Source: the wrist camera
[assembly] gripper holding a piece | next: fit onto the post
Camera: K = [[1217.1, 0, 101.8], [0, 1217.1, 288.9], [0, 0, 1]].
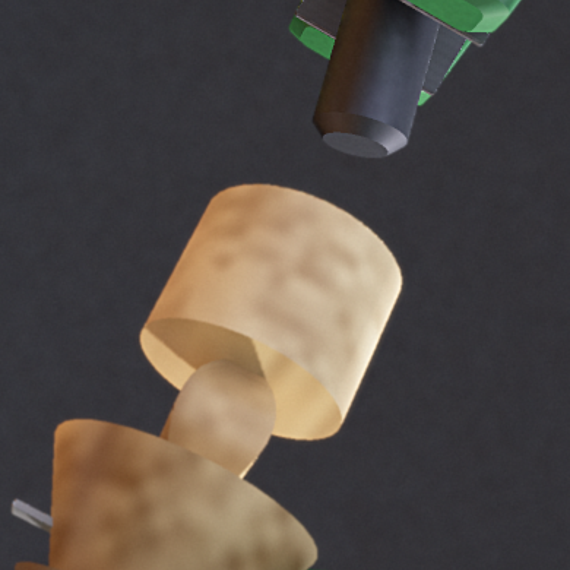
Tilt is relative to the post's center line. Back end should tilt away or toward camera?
away
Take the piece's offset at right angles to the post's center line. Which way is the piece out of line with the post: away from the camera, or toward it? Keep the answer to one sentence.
It is out of line toward the camera.
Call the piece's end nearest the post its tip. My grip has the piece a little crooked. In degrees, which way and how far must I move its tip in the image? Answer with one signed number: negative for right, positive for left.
8°
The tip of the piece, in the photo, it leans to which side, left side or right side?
right
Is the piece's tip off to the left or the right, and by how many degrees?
The right, 8°
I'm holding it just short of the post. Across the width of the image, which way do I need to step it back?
To the right.
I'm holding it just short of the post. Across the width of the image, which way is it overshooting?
To the left.
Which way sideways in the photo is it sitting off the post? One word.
left
